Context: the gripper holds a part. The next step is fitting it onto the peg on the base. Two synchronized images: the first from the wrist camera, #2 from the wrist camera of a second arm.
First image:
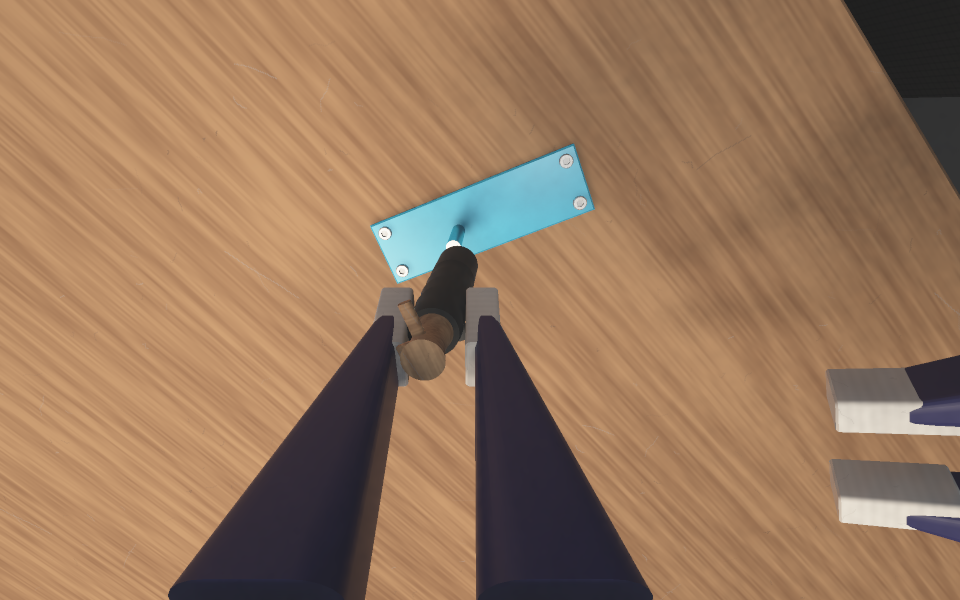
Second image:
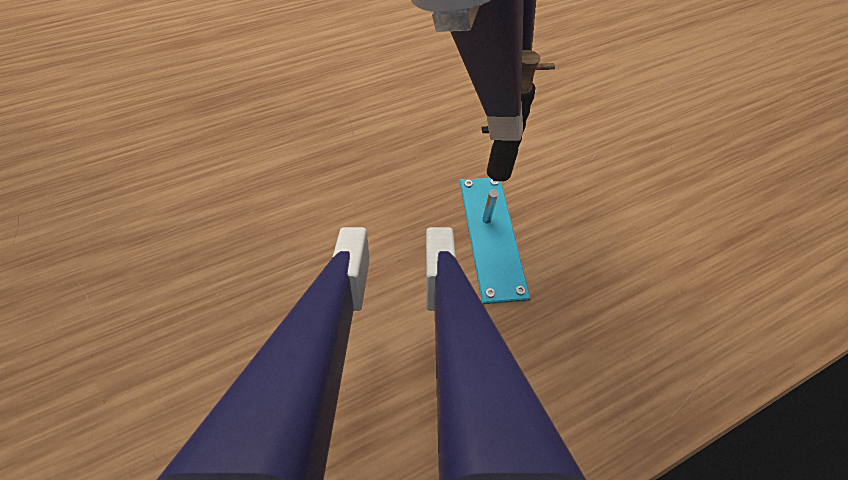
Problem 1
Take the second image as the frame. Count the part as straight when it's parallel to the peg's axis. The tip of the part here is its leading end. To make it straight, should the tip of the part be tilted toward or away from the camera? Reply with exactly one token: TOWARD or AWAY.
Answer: AWAY
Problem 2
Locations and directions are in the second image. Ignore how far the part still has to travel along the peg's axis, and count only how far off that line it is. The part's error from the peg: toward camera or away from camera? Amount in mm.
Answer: Toward camera, 3.5 mm.
